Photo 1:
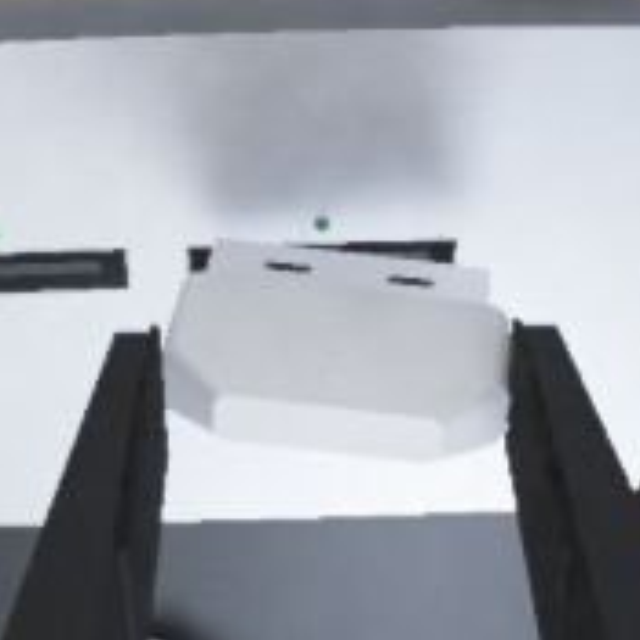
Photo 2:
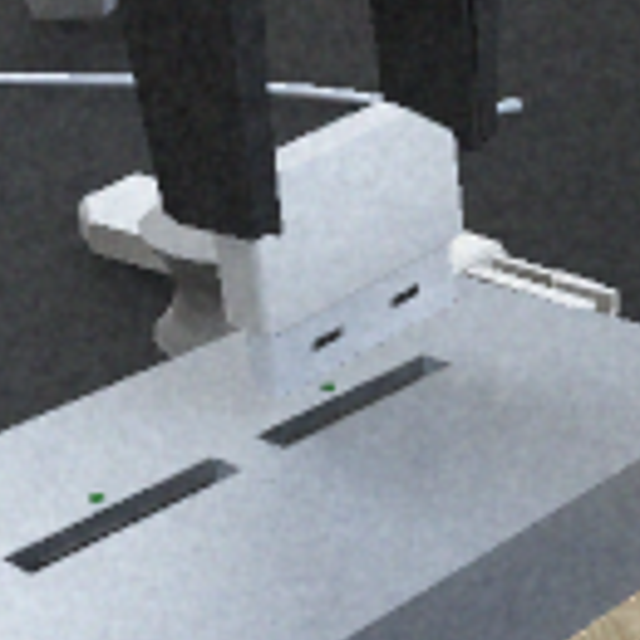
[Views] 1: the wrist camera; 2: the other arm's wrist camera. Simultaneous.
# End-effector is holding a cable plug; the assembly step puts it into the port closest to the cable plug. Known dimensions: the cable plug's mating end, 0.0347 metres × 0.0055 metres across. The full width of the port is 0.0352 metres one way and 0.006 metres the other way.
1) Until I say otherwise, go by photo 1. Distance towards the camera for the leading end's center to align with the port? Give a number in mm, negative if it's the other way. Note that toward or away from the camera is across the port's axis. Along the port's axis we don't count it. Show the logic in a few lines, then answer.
Photo 1: leading end at (350, 270), port at (322, 262)
Photo 2: leading end at (357, 343), port at (357, 399)
Let g be the gap along the axis, d the offset away from photo 1's camera, and s the offset to the right in photo 1
s ≈ 3.5 mm
In photo 1 it looks 1.3 mm out along the axis: 0.49 g + 0.87 d - 0.01 s = 1.3
In photo 2 it looks 7.8 mm out along the axis: 0.91 g - 0.26 d + 0.31 s = 7.8
Solving: g = 6.7 mm, d = -2.3 mm
Answer: -2.3
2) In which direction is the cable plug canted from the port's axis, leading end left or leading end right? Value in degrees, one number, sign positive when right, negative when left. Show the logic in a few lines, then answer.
Leading end at (350, 270)
30 mm back along its center line: (329, 413)
If it were straight, that would be at (365, 404)
The difference has a component of 36.5 px left
At about 8.97 px/mm, that's 36.5 / 8.97 = 4.1 mm
Its tail end leans asin(4.1 / 30) = 8° that way, so its leading end points right
Answer: +8
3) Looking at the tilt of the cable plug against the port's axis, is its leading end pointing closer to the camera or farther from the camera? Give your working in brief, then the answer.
If it were straight, the cable plug would be seen about 30° from end-on
It's seen about 33° from end-on
Its tail end leans 33 - 30 = 3° farther from the camera, so its leading end points closer to the camera
Answer: Closer
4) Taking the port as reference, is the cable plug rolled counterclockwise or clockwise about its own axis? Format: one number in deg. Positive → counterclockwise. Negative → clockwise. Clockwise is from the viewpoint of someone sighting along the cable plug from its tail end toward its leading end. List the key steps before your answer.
Across its leading end, its midline runs from (215, 255) to (486, 286)
Matched to the port, that would run from (215, 265) to (487, 276)
So it's rolled about 5° clockwise
Answer: -5
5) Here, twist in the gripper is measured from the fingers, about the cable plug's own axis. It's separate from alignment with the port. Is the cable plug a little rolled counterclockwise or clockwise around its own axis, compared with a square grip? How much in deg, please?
Clockwise, 5°
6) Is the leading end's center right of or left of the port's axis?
Right
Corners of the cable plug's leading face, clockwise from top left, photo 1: (216, 236), (489, 267), (483, 304), (214, 273)
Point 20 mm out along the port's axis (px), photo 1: (328, 344)
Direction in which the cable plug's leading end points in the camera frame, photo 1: [0.10, -0.58, 0.81]
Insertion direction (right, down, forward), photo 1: [-0.04, -0.55, 0.84]
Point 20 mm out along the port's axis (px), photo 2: (349, 267)
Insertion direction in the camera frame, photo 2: [0.06, 0.98, 0.20]
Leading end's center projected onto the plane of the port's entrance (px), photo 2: (360, 386)
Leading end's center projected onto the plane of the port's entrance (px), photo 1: (347, 244)
